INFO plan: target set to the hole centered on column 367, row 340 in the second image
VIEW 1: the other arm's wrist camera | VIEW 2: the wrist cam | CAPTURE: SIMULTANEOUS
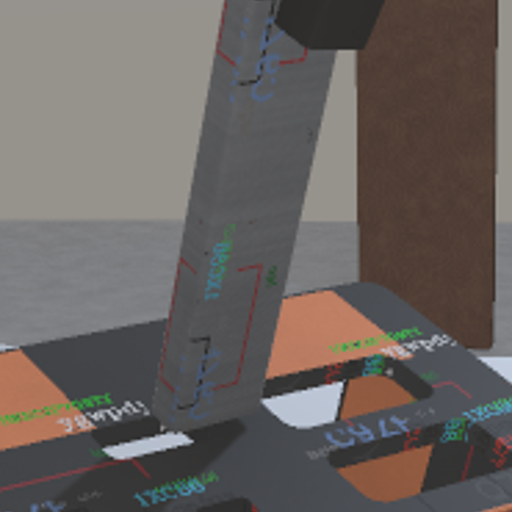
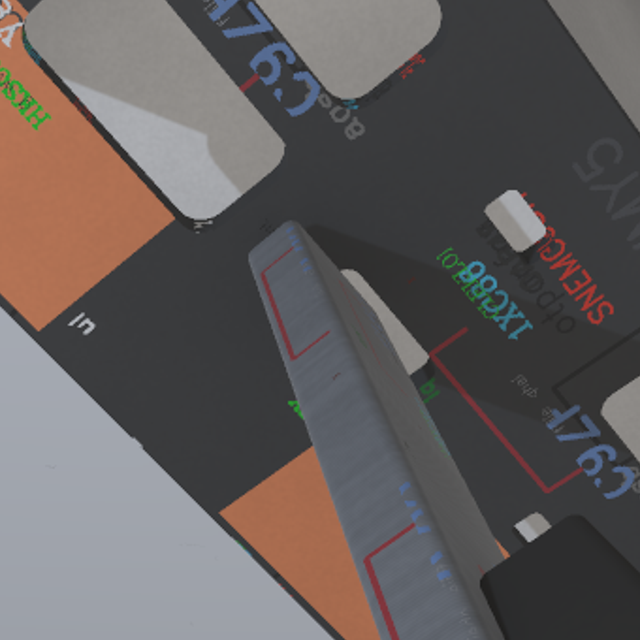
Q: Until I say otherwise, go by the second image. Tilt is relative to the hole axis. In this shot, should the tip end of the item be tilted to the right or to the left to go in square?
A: It should be tilted to the right.
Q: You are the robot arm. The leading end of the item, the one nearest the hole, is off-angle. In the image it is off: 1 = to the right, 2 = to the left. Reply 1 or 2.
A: 2
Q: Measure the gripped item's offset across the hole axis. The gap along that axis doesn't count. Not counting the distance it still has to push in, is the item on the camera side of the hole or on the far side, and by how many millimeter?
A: On the camera side, 9.5 mm.
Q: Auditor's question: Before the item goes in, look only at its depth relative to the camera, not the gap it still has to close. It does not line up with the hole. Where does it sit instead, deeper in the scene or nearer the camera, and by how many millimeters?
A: Nearer the camera, 9.5 mm
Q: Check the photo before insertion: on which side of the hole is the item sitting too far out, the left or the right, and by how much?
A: The left, 4.3 mm
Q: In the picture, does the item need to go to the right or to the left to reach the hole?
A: It needs to go to the right.
